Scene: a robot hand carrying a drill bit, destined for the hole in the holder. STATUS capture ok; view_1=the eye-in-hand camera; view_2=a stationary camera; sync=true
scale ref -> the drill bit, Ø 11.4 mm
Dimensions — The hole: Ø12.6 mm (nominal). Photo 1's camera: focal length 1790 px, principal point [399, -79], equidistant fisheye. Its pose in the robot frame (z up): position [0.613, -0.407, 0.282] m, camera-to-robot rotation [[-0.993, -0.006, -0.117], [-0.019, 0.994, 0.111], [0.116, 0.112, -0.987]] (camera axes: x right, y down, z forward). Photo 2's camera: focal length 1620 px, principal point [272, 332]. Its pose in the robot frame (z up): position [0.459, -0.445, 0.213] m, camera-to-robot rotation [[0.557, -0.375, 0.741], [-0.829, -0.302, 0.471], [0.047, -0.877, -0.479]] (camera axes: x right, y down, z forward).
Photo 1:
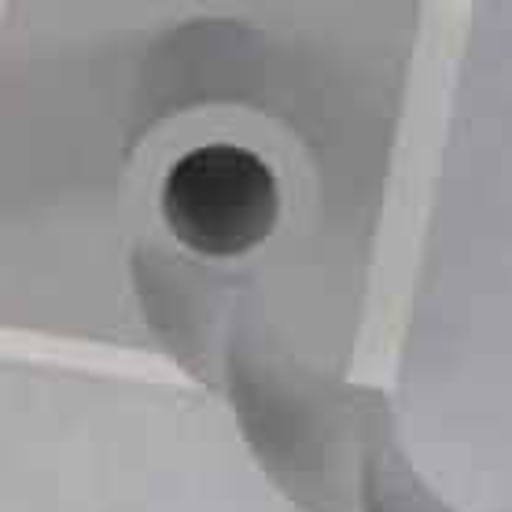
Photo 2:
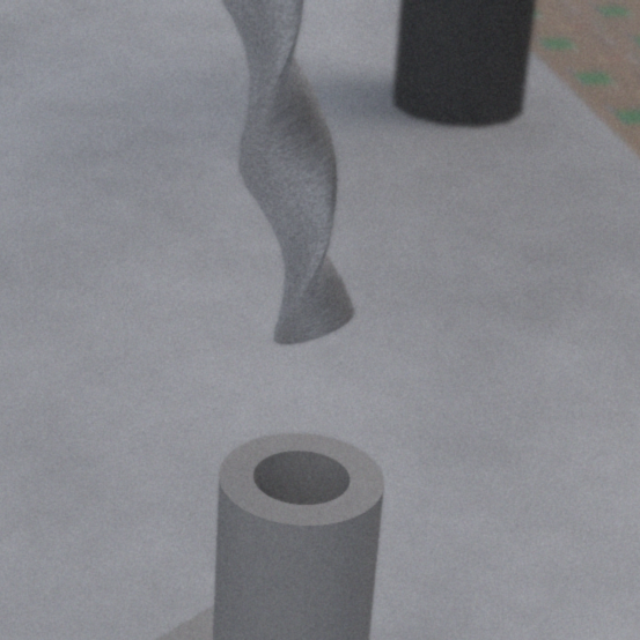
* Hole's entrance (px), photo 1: [220, 201]
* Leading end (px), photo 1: [179, 278]
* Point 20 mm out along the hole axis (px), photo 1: [224, 256]
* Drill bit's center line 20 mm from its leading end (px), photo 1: [246, 350]
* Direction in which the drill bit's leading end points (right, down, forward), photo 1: [-0.40, -0.13, 0.91]
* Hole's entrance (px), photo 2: [301, 477]
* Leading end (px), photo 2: [314, 325]
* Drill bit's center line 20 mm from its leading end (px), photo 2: [293, 200]
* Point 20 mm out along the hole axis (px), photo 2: [310, 342]
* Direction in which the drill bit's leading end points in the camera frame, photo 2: [0.14, 0.73, 0.66]
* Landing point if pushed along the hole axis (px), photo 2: [305, 456]
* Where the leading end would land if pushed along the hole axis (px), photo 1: [179, 221]
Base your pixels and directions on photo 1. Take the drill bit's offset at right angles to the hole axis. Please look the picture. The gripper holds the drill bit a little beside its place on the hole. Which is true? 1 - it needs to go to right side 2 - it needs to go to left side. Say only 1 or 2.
1
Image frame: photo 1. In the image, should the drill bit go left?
No
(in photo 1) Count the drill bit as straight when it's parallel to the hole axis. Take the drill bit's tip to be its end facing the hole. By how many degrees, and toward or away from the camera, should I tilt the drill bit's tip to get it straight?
2 degrees, away from the camera.
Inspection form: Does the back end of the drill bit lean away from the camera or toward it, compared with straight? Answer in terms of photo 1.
The back end leans 2° away from the camera.
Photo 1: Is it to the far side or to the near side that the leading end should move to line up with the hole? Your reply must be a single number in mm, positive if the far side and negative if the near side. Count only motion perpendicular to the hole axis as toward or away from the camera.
-2
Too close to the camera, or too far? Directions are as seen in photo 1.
Too far.
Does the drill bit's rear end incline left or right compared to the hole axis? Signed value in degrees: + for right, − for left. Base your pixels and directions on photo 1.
17
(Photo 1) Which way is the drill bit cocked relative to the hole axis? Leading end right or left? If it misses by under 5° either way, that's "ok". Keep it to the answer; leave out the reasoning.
Left
